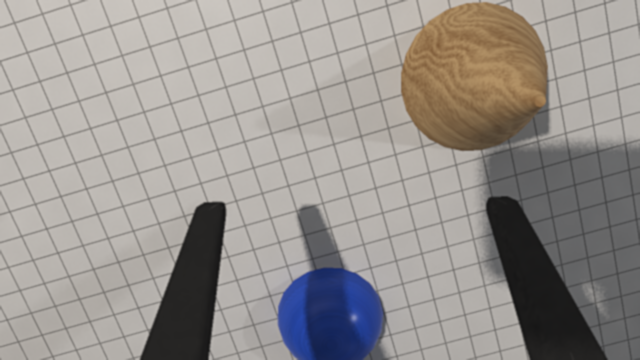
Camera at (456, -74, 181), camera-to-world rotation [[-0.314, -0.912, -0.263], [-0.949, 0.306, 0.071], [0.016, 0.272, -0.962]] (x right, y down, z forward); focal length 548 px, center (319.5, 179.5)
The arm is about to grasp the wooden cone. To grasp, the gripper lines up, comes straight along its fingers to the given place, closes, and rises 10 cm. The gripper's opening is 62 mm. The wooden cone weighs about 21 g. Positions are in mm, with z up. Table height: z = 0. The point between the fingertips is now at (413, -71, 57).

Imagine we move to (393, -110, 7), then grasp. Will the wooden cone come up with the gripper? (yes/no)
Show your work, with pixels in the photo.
Open fingertips: (380, 178) and (567, 175)
Their height above the table: 7 mm
Way in: clear.
Between the pads: nothing. They close 13 mm to the side of it.
Answer: no

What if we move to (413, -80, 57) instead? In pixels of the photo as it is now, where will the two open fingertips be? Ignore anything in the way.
(259, 196) and (520, 191)

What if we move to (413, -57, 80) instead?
(141, 265) and (451, 259)

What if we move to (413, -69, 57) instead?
(217, 210) and (477, 205)
